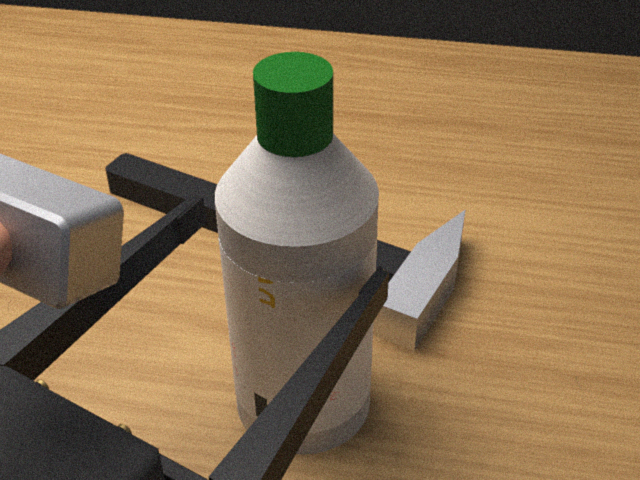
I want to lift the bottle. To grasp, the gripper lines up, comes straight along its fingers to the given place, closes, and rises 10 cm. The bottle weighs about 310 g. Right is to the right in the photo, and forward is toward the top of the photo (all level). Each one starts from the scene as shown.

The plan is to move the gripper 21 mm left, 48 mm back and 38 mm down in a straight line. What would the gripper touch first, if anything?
Nothing

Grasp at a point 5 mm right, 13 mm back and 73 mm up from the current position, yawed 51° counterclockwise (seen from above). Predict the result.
It slips out as the fingers close.

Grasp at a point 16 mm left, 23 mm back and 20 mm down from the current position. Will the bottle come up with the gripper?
No

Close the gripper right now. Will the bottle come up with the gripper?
Yes

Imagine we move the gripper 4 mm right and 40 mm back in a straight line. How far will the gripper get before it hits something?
All the way

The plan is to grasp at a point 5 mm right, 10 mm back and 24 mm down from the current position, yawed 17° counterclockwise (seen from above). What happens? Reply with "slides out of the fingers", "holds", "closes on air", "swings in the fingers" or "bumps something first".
holds

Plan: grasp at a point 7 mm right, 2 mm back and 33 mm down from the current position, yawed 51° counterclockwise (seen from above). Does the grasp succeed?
Yes

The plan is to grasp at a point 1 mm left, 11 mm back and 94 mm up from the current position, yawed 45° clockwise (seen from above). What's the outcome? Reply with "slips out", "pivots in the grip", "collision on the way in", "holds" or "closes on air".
closes on air

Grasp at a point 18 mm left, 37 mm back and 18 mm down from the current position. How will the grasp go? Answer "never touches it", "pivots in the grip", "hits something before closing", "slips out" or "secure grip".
never touches it

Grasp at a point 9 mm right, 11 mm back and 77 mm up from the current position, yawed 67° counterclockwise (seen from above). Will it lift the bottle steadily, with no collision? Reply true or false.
false

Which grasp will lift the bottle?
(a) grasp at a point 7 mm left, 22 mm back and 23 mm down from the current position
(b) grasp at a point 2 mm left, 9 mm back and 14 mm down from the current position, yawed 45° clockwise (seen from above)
(b)

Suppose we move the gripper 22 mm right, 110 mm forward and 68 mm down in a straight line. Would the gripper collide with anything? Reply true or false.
true
